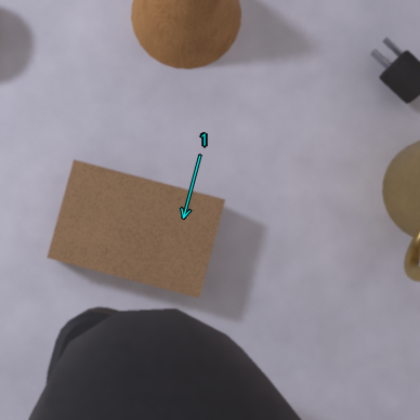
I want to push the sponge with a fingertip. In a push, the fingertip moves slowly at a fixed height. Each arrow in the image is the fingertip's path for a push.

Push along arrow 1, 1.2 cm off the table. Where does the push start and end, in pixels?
From [200, 155] to [183, 217]

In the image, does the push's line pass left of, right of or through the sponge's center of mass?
Right of it

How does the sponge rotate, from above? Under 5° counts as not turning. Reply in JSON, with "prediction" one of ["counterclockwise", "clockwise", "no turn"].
{"prediction": "clockwise"}
